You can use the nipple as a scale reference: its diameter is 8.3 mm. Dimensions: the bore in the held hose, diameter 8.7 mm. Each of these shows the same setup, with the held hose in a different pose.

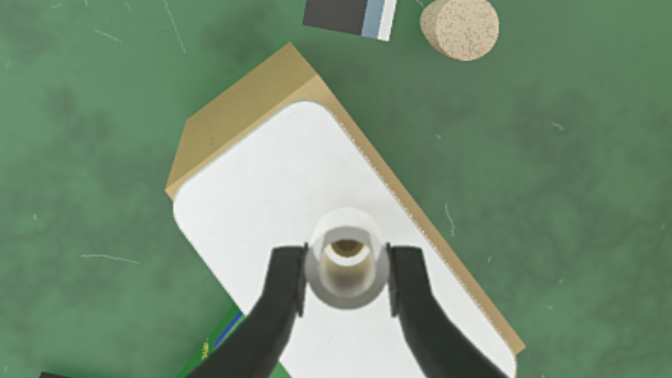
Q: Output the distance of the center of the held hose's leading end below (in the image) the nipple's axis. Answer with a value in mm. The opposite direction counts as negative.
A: 0.0
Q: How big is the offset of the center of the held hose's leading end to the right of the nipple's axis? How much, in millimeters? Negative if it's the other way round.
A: 0.0
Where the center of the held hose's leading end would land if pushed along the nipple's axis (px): (347, 240)

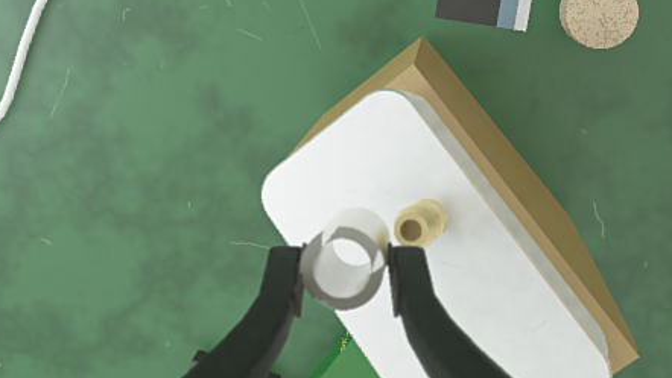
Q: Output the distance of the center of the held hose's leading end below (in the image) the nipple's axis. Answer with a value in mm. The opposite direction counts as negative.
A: +2.1
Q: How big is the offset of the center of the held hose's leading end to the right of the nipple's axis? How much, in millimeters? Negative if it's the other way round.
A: -9.8
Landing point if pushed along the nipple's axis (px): (358, 240)

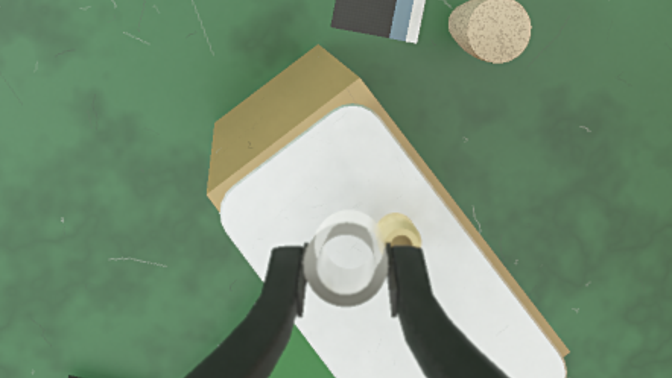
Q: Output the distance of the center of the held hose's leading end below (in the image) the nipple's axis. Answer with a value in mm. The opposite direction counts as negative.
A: -0.4
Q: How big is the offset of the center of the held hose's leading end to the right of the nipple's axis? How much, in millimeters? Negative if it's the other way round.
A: -9.6
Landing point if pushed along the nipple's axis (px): (349, 244)

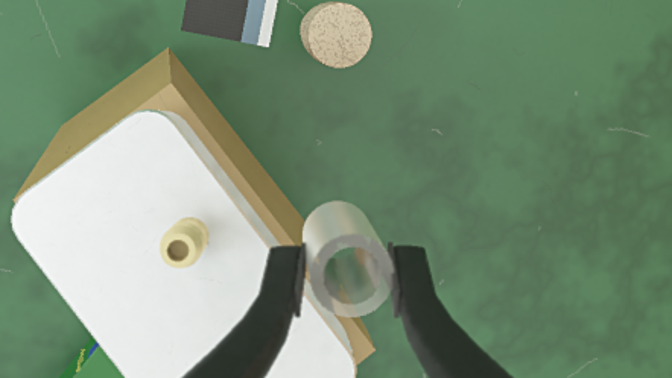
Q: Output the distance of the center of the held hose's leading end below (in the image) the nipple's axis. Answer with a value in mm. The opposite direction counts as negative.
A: -3.4
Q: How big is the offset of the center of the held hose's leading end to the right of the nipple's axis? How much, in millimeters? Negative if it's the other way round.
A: +29.2
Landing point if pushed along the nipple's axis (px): (334, 230)

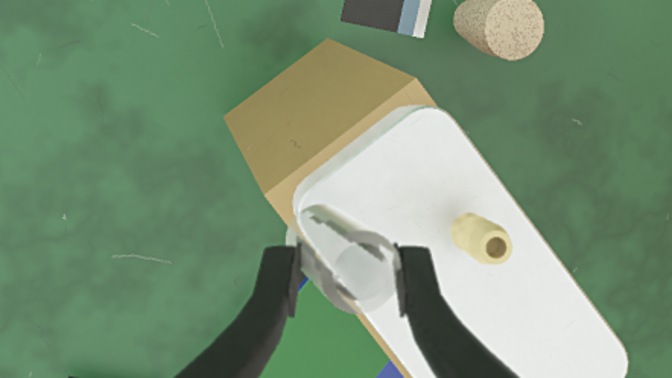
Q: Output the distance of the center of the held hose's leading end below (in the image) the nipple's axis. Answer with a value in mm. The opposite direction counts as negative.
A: -2.6
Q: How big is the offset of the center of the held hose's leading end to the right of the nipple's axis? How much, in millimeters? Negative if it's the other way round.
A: -33.3
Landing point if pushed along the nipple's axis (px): (319, 237)

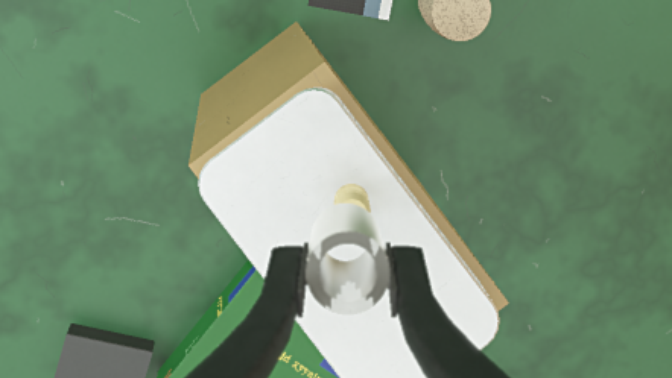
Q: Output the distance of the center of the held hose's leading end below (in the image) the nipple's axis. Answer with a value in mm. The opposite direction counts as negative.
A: 0.0
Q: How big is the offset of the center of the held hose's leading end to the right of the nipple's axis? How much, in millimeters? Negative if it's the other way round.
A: -1.3
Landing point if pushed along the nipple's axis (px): (345, 214)

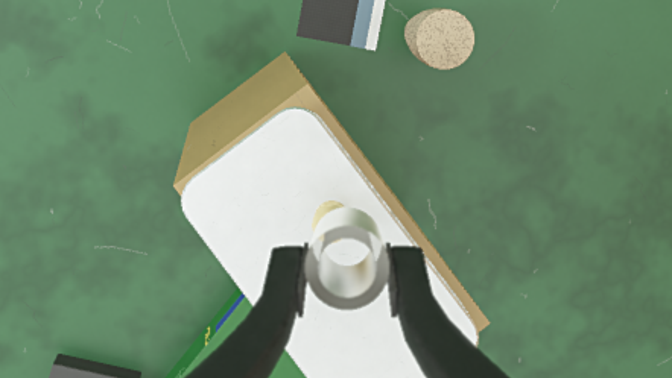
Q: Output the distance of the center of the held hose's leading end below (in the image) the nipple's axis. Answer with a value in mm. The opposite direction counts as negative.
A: -1.0
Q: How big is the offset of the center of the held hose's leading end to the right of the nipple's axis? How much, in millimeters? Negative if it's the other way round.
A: +3.7
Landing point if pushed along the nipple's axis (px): (347, 222)

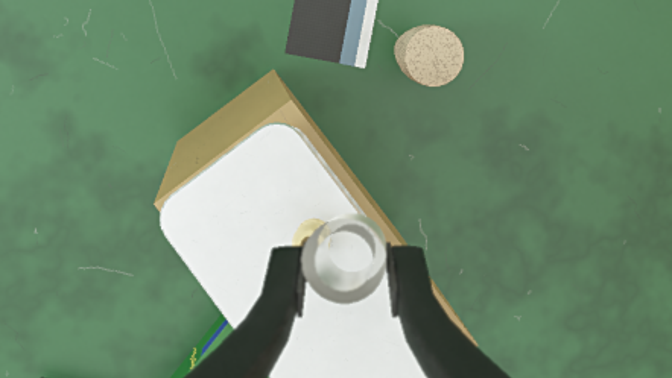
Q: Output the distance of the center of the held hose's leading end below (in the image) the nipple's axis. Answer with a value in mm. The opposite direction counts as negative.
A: -2.5
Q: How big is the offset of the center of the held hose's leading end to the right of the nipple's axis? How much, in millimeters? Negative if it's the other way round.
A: +8.7
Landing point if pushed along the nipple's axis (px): (351, 233)
